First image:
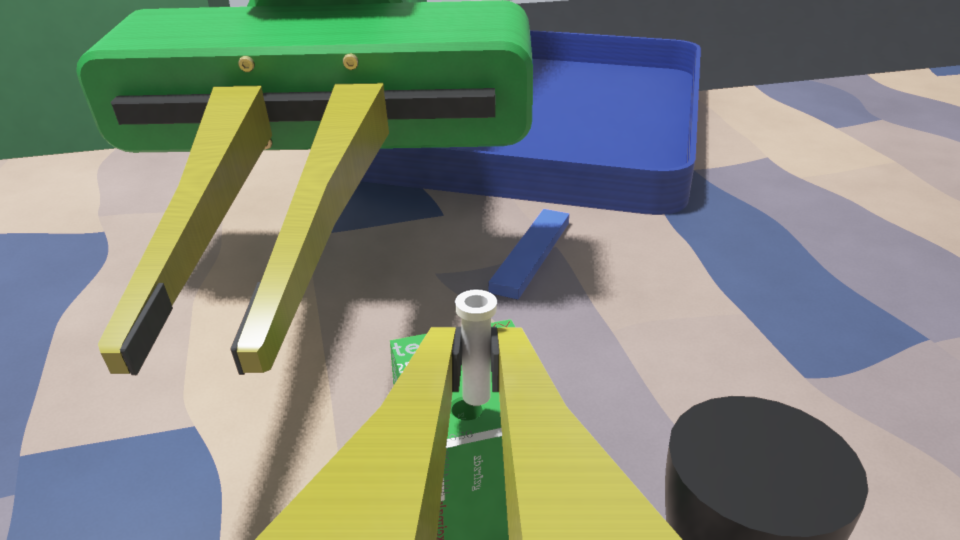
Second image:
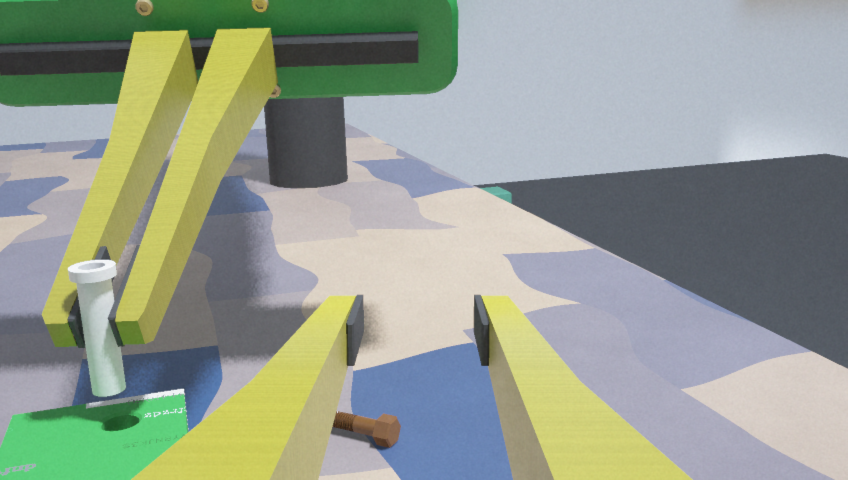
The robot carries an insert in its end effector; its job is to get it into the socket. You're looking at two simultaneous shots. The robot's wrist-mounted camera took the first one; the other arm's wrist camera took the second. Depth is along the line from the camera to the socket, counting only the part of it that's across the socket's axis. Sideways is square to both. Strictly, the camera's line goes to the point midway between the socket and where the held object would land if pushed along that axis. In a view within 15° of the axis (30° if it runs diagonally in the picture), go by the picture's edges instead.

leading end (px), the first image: (476, 396)
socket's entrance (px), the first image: (466, 407)
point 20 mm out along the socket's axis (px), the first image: (465, 336)
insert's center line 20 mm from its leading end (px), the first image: (476, 321)
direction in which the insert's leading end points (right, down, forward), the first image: [0.00, 0.85, 0.53]
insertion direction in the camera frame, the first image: [0.00, 0.85, 0.53]
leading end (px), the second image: (109, 389)
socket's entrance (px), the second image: (120, 421)
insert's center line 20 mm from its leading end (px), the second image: (95, 291)
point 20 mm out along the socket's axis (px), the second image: (106, 323)
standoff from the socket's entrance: 6 mm
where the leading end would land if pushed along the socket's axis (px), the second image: (112, 415)
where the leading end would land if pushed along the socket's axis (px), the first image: (476, 415)
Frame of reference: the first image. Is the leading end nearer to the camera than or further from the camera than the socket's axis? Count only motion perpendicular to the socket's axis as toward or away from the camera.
nearer
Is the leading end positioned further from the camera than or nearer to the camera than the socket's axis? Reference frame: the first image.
nearer
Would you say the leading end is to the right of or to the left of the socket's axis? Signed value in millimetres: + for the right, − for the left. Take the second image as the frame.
-1
